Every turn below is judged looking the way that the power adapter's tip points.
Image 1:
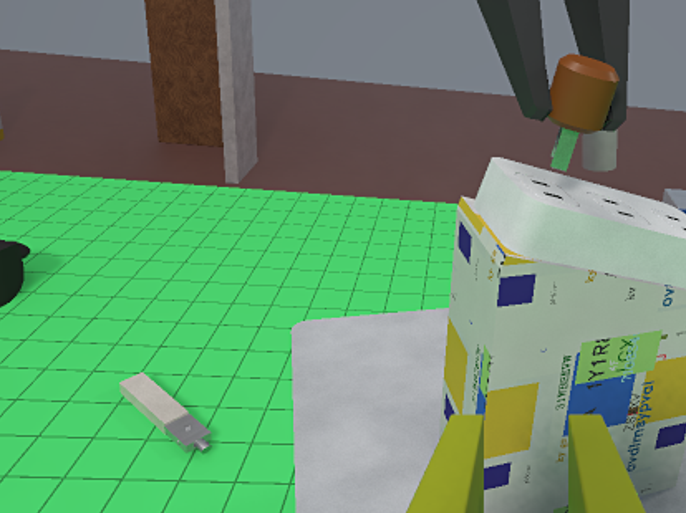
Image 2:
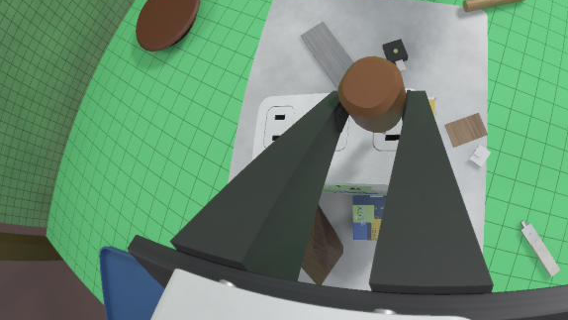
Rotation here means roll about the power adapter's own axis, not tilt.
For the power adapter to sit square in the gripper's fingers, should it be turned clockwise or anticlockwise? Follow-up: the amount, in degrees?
25 degrees anticlockwise
